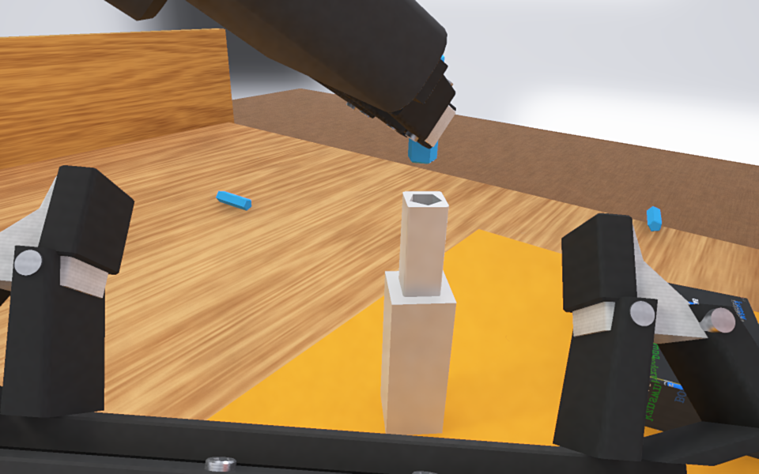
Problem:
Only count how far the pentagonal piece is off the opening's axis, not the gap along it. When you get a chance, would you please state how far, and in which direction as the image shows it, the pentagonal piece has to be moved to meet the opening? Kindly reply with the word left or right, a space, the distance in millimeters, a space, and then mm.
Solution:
right 2.6 mm
